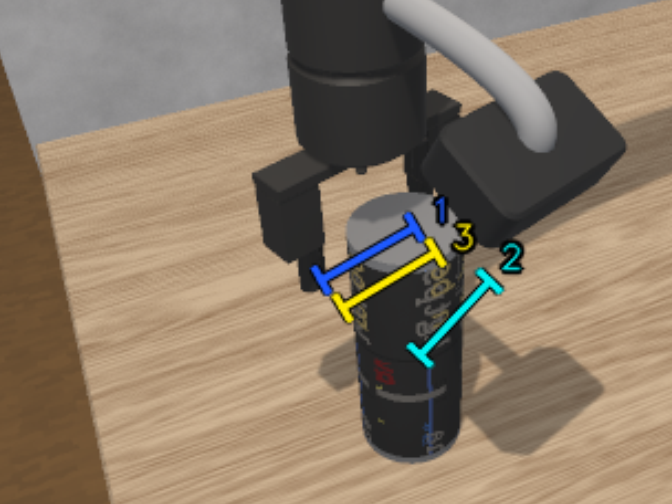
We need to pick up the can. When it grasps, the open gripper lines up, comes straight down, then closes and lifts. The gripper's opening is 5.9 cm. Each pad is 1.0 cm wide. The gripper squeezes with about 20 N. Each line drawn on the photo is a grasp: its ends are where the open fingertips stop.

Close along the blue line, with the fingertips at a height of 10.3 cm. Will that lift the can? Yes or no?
No
